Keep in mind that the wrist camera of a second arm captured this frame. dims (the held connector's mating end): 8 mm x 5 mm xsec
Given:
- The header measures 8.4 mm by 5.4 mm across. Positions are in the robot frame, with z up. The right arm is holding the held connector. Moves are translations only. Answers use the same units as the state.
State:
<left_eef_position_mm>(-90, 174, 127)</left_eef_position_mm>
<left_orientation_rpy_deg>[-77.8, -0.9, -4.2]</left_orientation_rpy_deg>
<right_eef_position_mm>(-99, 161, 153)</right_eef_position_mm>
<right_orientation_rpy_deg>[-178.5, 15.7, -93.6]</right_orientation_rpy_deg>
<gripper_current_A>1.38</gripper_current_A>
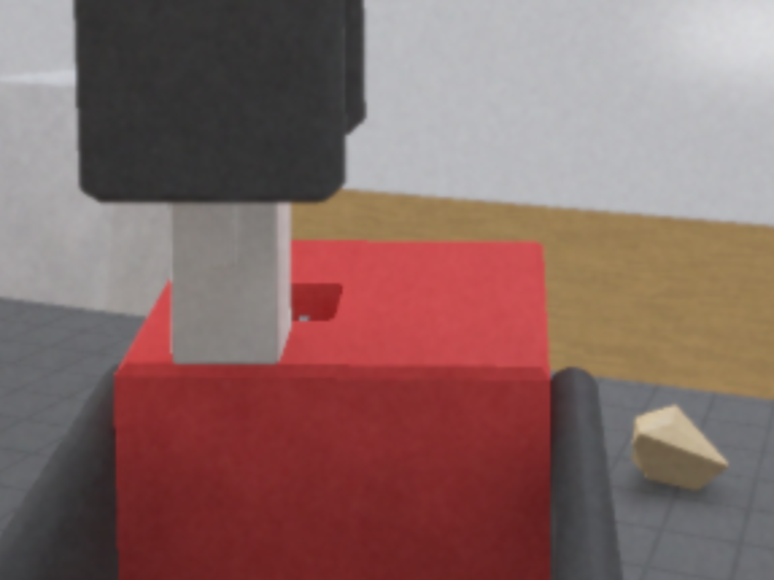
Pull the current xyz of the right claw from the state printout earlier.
(-99, 161, 153)

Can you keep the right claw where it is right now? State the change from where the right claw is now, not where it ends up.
(0, 0, 0)
